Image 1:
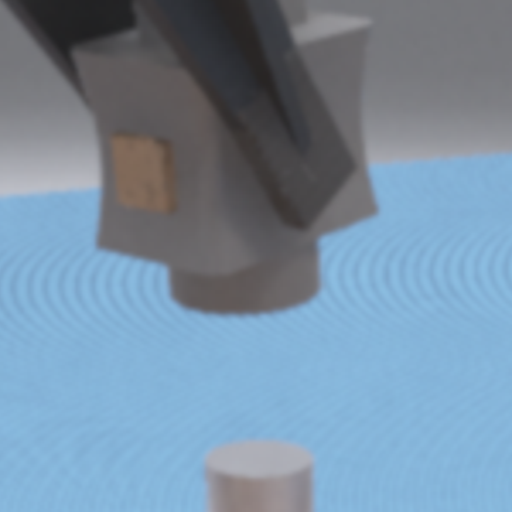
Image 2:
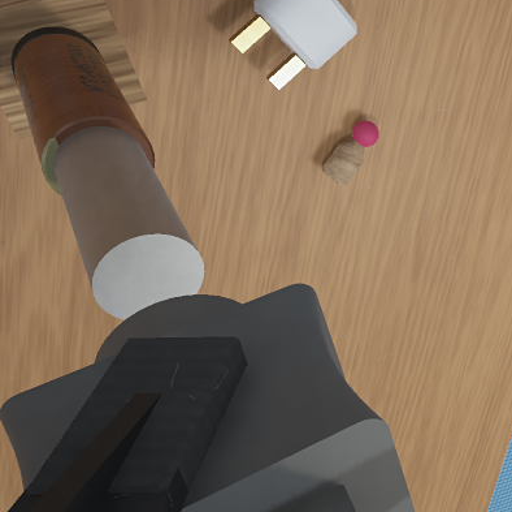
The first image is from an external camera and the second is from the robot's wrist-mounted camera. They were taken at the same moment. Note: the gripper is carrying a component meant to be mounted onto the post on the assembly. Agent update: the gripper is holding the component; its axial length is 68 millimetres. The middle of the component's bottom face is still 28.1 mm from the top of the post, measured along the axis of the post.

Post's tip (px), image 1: (259, 458)
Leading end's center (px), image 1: (245, 291)
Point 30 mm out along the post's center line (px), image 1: (253, 281)
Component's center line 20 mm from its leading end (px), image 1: (235, 166)
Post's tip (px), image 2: (150, 278)
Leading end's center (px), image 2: (185, 360)
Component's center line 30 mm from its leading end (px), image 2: (226, 504)
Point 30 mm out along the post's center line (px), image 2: (192, 375)
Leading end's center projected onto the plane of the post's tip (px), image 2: (147, 271)
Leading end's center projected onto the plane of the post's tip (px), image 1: (251, 455)

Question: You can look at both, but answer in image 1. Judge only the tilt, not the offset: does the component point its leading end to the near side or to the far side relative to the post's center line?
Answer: Far side

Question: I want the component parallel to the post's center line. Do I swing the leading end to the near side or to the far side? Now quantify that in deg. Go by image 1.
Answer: Near side, 3.4 deg

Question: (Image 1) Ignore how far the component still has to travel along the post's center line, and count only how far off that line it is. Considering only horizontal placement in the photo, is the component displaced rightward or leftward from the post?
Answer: It's displaced leftward.

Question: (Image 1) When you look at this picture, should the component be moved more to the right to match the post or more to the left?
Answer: right

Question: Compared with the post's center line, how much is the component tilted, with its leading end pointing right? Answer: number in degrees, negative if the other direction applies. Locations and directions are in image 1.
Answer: 2.4

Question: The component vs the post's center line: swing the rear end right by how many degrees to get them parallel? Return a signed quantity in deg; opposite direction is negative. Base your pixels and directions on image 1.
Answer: 2.4

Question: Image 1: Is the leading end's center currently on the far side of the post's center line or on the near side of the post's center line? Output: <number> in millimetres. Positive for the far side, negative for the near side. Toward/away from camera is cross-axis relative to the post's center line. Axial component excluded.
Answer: 1.3

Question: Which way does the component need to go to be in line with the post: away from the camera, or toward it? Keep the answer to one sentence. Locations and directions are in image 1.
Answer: It needs to go toward the camera.

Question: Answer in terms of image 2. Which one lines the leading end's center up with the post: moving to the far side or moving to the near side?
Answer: Far side
